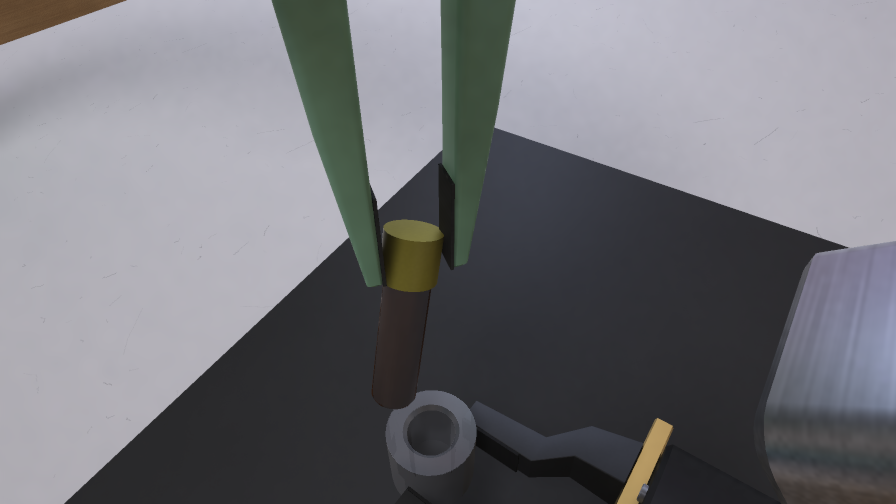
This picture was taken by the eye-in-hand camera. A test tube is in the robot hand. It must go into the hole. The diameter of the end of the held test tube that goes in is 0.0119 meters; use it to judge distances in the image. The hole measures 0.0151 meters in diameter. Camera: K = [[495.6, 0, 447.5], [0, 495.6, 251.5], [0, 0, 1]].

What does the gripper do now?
Tilt the test tube's tail end 11° to the left and 19° toward the viewer, pivoting on its tip. Shift the test tube 9.9 mm to the right and 2.8 mm away from the viewer. Then slide it straight in.

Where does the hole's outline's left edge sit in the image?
(406, 433)

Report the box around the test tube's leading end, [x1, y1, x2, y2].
[373, 383, 413, 409]

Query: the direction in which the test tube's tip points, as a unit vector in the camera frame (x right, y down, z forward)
[-0.14, 0.92, 0.37]

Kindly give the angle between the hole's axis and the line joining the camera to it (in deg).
28°

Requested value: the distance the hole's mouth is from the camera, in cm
16.4 cm

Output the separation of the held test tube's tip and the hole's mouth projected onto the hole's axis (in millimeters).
26.2 mm

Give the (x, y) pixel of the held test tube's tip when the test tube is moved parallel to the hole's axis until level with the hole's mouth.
(399, 442)

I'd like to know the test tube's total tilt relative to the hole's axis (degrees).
22°
